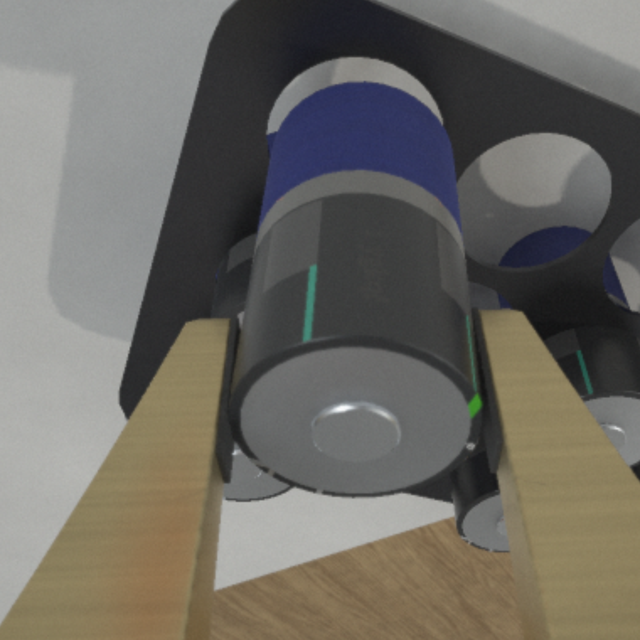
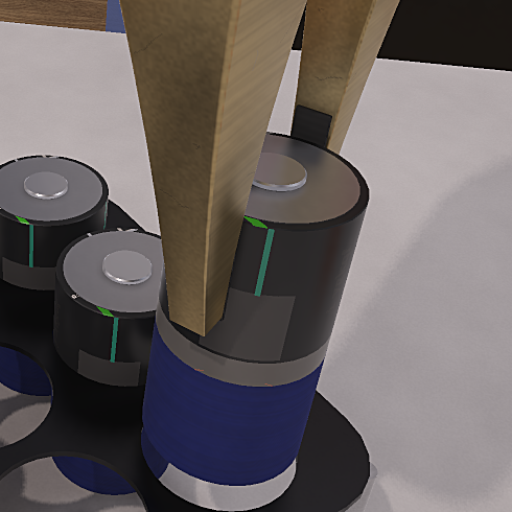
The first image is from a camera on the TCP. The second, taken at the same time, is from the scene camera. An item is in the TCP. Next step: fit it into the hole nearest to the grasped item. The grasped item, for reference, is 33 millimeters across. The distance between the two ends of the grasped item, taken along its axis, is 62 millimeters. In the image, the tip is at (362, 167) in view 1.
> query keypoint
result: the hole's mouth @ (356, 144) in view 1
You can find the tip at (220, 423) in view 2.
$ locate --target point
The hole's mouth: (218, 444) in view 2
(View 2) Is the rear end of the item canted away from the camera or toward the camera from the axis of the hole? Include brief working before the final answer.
If it were straight, the item would be seen about 43° from end-on
It's seen about 45° from end-on
Its rear end leans 45 - 43 = 2° away from the camera, so its tip points toward the camera
=> Away

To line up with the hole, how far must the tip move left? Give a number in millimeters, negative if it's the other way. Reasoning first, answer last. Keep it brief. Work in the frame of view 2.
Tip at (220, 423), hole at (218, 444)
Gap along the axis ≈ 7.7 mm
Pushed straight in, it lands at (215, 447)
Its miss has a component of 2.0 px left
Scale that way ≈ 4.78 px/mm
Offset = 2.0 / 4.78 = 0.4 mm
=> -0.4

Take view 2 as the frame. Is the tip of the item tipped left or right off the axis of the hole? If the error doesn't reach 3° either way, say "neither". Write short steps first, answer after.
Tip at (220, 423)
50 mm back along its center line: (261, 227)
If it were straight, that would be at (257, 232)
The difference has a component of 2.2 px right
At about 5.73 px/mm, that's 2.2 / 5.73 = 0.4 mm
Its rear end leans asin(0.4 / 50) = 0° that way
=> neither

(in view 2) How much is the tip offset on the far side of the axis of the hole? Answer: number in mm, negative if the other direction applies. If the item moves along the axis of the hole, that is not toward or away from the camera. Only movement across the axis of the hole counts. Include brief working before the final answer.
View 2: tip at (220, 423), hole at (218, 444)
View 1: tip at (362, 167), hole at (356, 144)
Let g be the gap along the axis, d the offset away from view 2's camera, and s the offset to the right in view 2
s ≈ -0.4 mm
In view 2 it looks 4.4 mm out along the axis: 0.66 g + 0.75 d = 4.4
In view 1 it looks 1.1 mm across the axis (right is positive): -0.94 d - 0.34 s = 1.1
Solving: g = 7.8 mm, d = -1.0 mm
=> -1.0

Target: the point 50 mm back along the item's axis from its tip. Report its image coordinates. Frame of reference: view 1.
(357, 367)

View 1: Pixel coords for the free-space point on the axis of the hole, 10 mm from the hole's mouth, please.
(357, 174)

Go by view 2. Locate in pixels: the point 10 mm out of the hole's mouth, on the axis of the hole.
(224, 412)

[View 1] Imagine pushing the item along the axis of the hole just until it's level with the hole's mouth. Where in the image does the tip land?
(361, 145)
